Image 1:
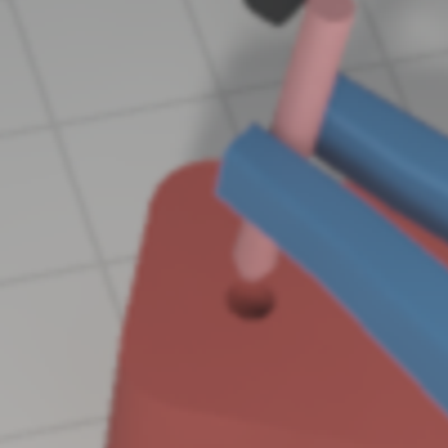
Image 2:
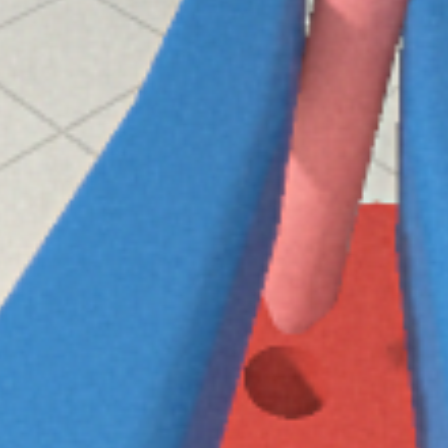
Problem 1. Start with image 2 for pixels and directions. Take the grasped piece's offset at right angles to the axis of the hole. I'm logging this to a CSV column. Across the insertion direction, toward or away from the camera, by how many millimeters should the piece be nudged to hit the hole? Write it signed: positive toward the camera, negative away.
1
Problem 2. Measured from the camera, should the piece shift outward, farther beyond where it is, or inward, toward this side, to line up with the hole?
Inward
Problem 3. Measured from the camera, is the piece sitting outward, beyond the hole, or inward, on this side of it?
Outward
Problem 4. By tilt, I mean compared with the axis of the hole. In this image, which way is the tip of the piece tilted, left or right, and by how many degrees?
Left, 5 degrees
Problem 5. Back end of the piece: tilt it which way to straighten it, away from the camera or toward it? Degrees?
Away from the camera, 2°
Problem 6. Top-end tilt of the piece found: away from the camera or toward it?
The top end is tilted 2° toward the camera.
